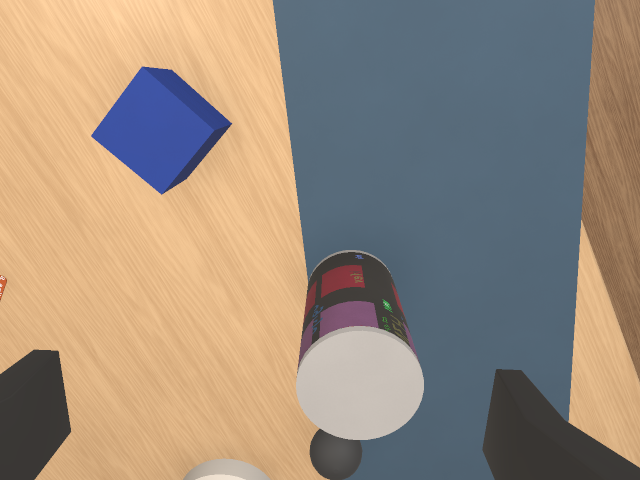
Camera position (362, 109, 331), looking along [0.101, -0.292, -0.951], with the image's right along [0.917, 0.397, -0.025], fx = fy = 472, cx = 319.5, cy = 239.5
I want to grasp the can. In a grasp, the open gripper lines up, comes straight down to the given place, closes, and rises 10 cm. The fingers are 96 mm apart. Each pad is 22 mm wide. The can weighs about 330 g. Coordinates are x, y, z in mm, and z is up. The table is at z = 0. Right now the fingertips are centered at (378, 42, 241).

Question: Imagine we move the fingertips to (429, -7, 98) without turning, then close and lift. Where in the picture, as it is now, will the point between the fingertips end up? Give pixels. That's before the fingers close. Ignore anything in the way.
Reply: (357, 338)

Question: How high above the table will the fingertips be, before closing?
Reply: 98 mm

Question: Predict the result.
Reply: It's held firmly, and lifts cleanly.
